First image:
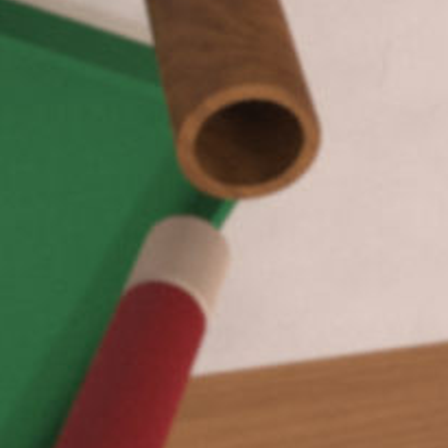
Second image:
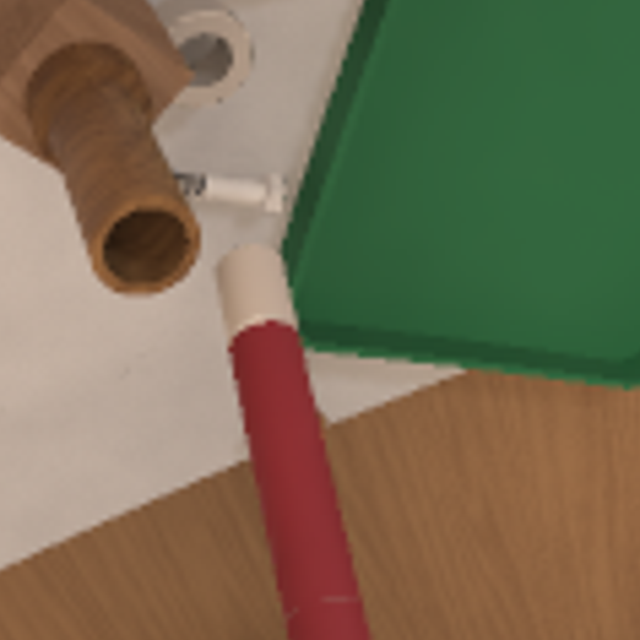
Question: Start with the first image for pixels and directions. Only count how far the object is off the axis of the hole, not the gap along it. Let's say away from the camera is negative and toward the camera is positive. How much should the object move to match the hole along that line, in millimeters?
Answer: +9 mm
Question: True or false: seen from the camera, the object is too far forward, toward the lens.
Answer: False
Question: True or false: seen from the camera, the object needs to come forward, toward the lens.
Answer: True
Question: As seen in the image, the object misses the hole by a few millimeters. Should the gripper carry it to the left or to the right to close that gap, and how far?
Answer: To the right, 7 mm
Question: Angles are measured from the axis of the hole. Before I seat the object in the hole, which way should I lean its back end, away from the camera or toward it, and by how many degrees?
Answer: Away from the camera, by 12 degrees.
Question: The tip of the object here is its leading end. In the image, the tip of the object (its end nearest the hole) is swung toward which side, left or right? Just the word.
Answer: right
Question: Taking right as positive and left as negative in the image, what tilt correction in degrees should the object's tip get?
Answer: -17°
